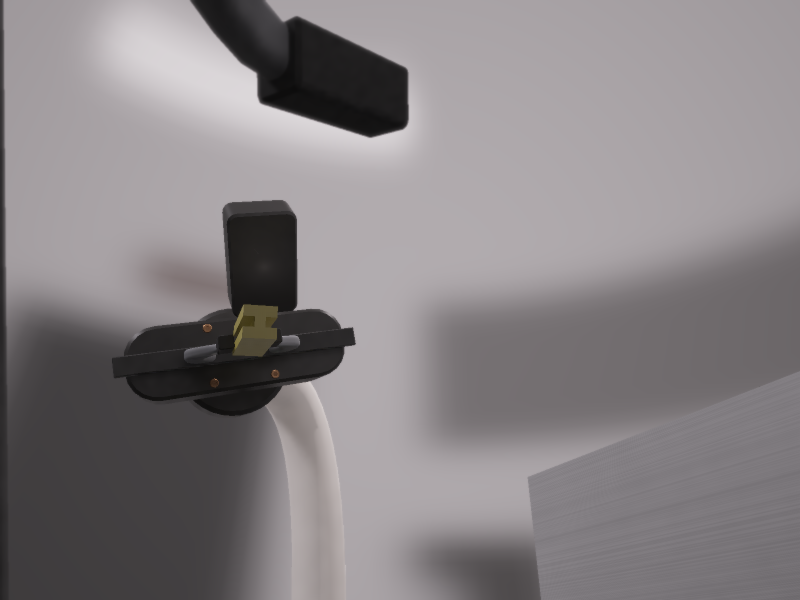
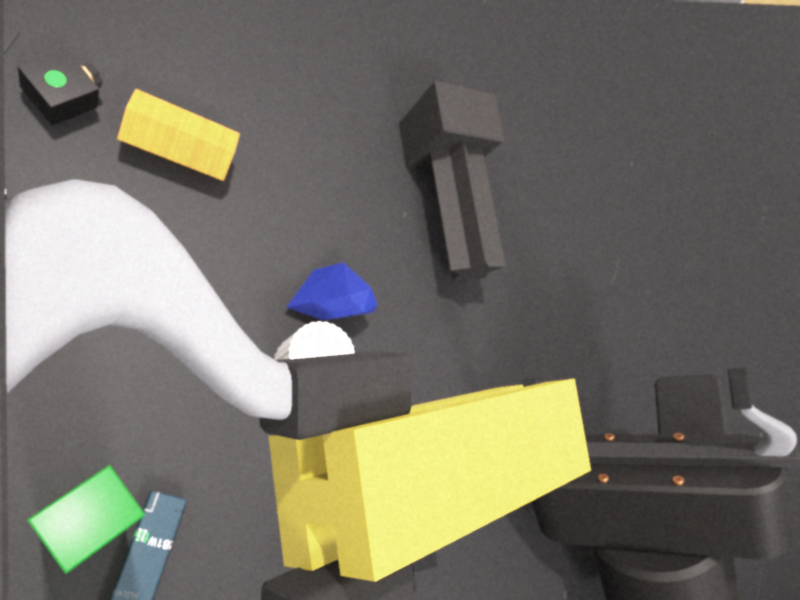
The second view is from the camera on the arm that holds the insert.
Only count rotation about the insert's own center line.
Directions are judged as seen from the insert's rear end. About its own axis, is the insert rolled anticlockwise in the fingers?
yes
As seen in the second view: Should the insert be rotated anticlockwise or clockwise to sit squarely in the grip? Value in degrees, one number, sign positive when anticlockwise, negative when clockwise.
-10.2
